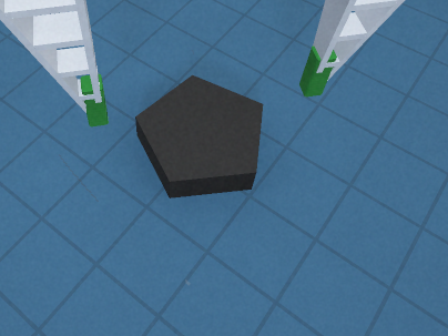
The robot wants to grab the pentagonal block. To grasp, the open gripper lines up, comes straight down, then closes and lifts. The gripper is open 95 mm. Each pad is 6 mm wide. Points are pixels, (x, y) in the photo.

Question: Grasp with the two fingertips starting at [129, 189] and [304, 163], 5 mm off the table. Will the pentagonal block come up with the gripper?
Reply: Yes
